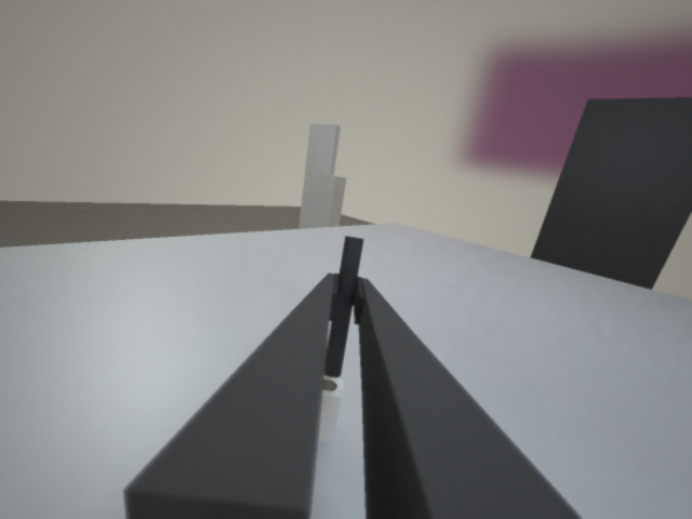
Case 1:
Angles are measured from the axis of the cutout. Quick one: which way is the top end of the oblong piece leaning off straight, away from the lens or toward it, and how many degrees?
Away from the lens, 10°
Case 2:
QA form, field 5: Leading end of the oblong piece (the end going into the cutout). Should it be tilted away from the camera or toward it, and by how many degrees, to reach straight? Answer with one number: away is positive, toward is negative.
10°
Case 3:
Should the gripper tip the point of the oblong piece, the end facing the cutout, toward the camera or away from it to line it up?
Away from it
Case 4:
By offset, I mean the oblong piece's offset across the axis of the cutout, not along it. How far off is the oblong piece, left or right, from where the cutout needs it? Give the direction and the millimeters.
2 mm right
